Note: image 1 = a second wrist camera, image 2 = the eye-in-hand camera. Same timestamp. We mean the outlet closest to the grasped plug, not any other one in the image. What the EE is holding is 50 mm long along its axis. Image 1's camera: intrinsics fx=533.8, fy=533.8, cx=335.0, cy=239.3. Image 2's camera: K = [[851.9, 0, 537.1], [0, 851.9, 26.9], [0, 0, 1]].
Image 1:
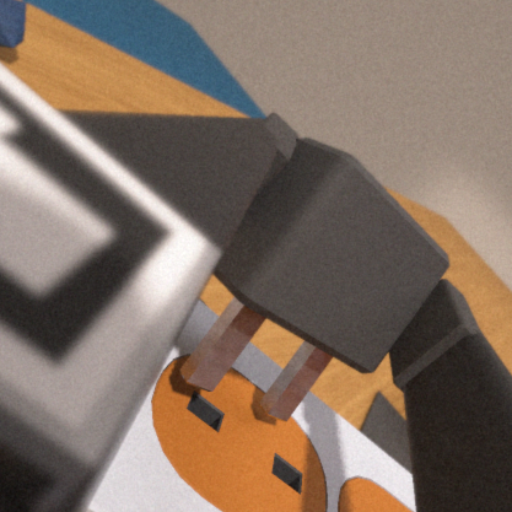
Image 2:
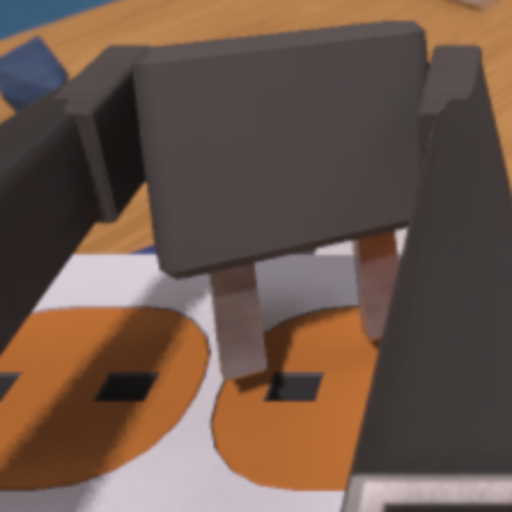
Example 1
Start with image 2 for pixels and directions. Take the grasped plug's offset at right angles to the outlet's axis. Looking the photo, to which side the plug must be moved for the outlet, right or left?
Right
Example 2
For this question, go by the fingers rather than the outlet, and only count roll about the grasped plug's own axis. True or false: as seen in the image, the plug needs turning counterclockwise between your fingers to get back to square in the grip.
False
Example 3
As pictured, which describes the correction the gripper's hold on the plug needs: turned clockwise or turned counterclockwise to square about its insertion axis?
It needs to be turned clockwise.
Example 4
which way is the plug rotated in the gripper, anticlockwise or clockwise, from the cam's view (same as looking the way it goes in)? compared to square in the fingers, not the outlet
anticlockwise
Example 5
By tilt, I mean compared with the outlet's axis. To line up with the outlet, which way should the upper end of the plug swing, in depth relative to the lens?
Toward the lens
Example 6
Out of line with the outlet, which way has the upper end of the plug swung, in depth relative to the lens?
Away from the lens
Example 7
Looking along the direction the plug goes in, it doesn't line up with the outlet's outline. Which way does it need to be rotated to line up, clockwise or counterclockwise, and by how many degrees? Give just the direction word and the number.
clockwise 28.0
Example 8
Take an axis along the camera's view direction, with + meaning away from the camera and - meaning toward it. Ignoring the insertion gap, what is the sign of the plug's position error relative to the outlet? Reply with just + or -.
+
